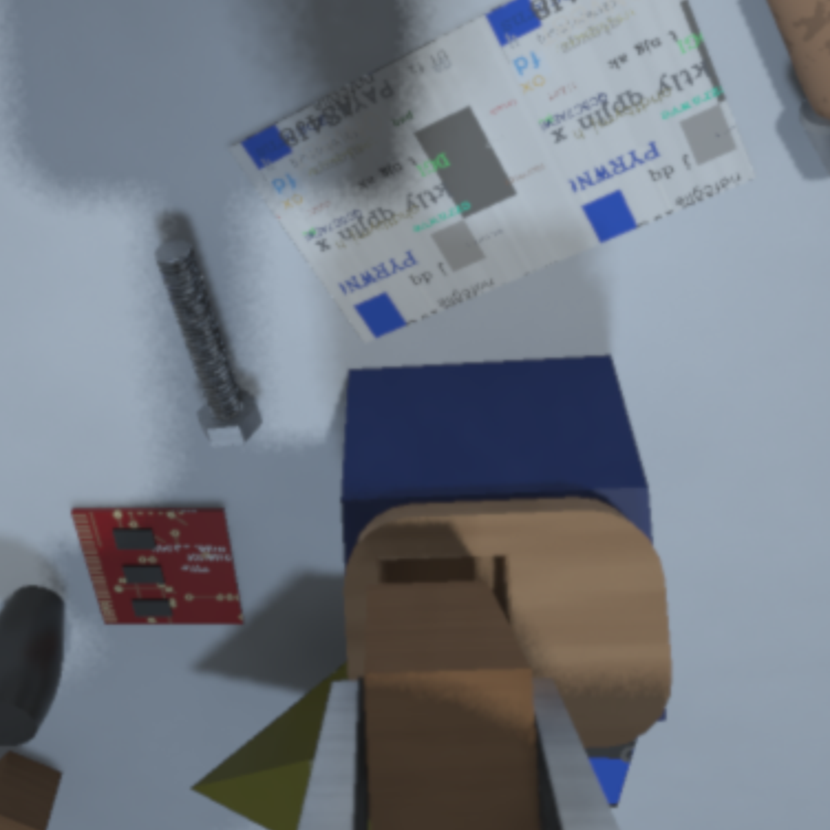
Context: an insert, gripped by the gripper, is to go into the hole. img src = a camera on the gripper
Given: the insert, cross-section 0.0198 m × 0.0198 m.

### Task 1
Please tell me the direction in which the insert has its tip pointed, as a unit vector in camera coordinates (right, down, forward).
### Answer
[0.04, 0.07, 1.00]
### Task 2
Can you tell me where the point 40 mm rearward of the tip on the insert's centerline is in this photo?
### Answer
(447, 736)
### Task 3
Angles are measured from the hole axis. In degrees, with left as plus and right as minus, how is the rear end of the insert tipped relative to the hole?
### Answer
-4°
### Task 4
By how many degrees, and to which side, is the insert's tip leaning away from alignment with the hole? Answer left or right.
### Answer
4 degrees, left
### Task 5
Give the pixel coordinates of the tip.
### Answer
(429, 644)
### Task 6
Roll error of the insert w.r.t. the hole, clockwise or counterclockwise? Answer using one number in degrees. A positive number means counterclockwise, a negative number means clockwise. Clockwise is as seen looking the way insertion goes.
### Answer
-1
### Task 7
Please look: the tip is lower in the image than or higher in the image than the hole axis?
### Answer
Lower
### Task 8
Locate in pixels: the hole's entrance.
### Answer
(446, 622)
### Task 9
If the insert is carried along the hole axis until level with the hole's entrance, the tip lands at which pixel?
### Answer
(430, 629)
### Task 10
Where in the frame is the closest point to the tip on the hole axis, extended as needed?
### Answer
(446, 636)
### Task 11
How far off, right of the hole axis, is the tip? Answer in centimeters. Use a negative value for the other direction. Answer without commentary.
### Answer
-0.28
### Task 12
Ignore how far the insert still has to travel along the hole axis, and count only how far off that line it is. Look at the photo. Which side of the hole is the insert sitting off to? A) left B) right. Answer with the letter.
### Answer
A
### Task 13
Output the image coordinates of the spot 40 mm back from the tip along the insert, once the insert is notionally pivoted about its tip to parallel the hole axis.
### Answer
(425, 736)
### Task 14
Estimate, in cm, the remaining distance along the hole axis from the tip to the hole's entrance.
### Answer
Can't tell exactly from nearly end-on: about 0.00 to 1.20 cm. A look from the side would help.
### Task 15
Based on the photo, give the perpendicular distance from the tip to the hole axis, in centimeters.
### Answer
0.31 cm
